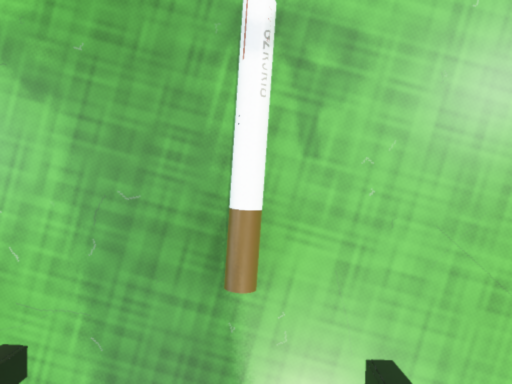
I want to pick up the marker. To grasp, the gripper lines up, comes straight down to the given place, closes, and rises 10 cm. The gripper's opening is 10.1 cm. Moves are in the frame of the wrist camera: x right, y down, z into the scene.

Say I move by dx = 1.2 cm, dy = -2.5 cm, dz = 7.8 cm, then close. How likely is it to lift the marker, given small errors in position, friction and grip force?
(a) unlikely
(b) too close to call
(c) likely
c

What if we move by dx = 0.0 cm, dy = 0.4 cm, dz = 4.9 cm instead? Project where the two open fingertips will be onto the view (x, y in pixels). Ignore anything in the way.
[94, 320] and [332, 330]
